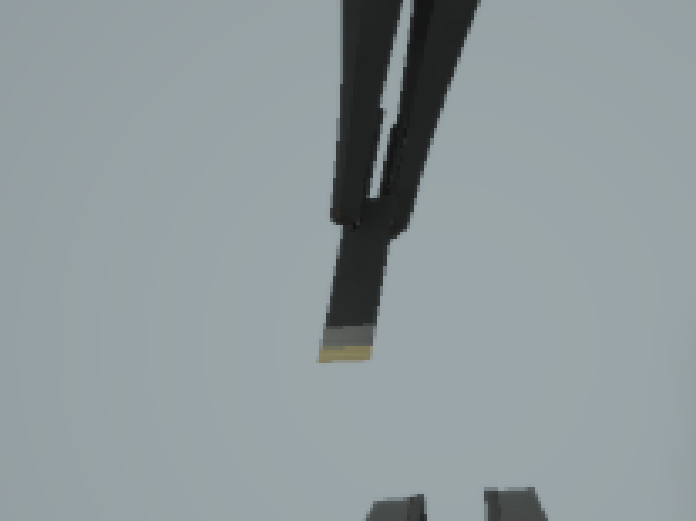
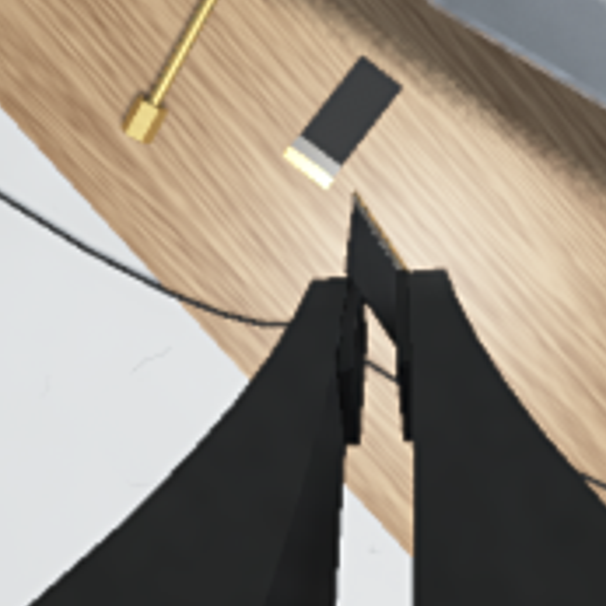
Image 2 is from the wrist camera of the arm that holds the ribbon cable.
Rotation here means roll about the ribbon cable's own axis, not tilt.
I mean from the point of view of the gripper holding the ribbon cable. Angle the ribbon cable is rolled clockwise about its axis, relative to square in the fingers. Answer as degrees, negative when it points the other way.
-27

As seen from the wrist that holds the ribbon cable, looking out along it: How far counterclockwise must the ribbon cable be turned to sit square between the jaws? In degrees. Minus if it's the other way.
-27

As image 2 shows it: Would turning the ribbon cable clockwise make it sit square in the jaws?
yes

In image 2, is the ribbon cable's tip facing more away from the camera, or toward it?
away
